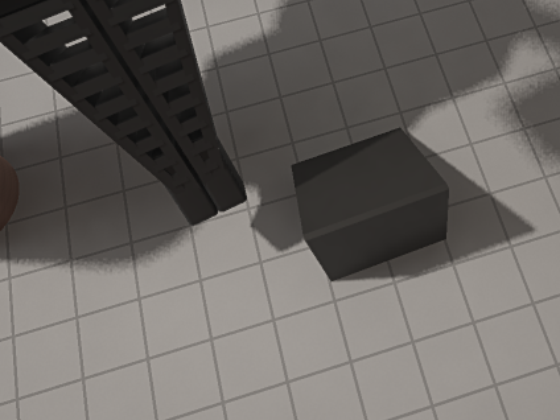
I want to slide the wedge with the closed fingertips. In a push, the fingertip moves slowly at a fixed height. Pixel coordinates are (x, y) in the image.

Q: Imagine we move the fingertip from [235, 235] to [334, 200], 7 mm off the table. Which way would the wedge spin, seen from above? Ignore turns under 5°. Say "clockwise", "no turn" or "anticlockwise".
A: clockwise
